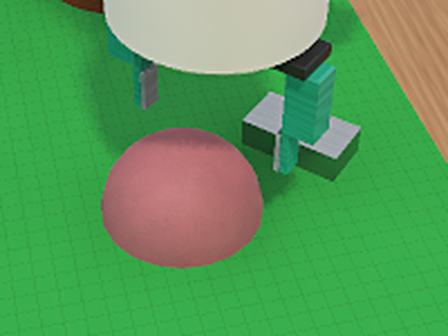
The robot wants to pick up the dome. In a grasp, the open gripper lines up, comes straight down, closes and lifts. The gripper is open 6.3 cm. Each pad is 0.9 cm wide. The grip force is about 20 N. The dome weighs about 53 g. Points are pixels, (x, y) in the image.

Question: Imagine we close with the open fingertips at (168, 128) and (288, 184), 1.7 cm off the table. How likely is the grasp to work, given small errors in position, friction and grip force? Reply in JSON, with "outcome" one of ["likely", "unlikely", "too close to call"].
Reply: {"outcome": "unlikely"}
